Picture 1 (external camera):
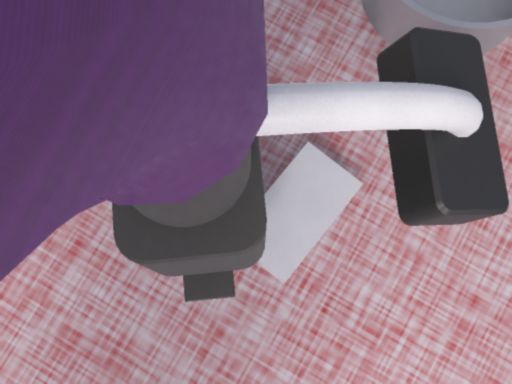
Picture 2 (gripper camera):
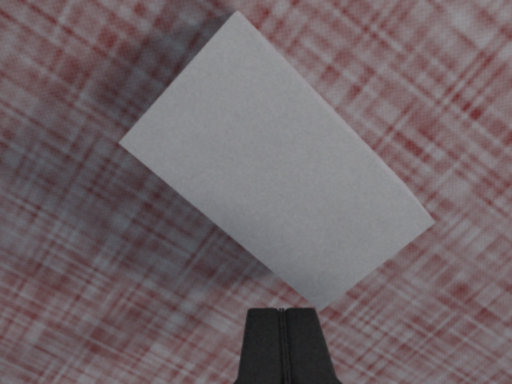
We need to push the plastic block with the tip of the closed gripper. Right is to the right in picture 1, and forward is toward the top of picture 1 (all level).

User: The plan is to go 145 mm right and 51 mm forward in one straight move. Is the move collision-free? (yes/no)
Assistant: no
